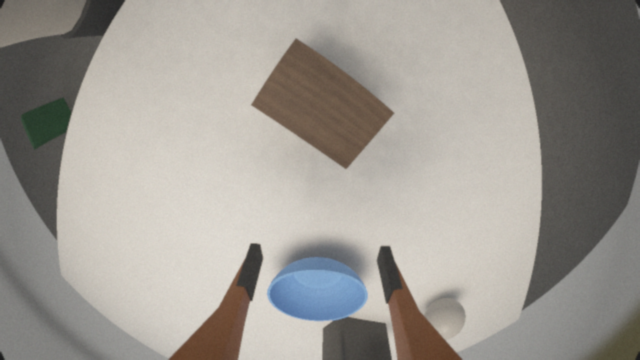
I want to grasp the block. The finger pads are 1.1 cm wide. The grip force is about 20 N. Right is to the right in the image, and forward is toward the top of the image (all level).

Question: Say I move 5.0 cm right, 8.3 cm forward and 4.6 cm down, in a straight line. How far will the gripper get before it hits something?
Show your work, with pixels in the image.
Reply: Path of the gripper's tip: (320, 253) to (402, 97)
Height above the table: 7.0 cm to 2.4 cm
After 6.5 cm, a finger hits the block at (312, 142).
Answer: About 6.5 cm

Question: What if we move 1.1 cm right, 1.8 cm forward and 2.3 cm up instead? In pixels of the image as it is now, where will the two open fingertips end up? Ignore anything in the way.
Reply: (268, 261) and (413, 261)

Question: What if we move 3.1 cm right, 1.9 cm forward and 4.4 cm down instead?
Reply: (315, 187) and (410, 188)

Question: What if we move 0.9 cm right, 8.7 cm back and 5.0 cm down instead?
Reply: (295, 275) and (363, 275)

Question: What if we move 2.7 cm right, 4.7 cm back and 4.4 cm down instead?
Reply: (312, 252) and (389, 251)

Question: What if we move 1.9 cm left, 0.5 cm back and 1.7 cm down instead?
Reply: (242, 237) and (344, 241)

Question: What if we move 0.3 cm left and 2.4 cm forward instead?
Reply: (249, 219) and (379, 222)
